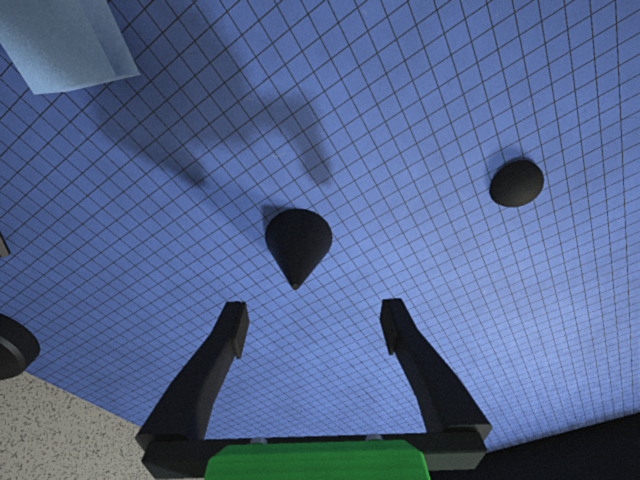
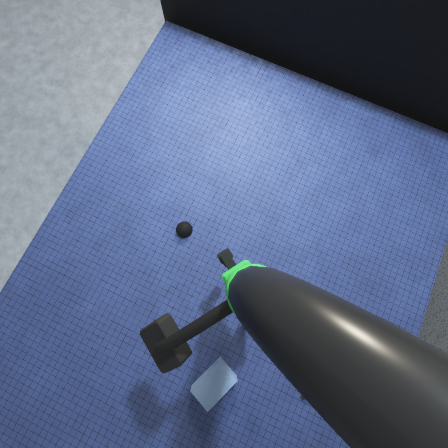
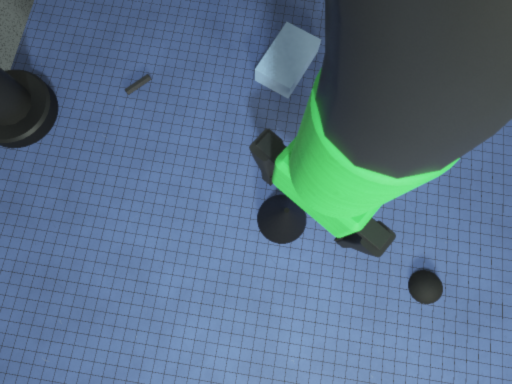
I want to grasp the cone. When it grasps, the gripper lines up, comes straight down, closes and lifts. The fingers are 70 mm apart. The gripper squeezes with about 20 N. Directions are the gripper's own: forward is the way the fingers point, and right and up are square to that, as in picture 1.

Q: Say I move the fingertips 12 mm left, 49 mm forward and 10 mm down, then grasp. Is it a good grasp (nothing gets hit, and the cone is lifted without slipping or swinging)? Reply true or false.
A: true

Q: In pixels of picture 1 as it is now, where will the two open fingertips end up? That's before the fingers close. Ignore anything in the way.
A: (245, 269) and (346, 267)

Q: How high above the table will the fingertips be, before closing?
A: 37 mm
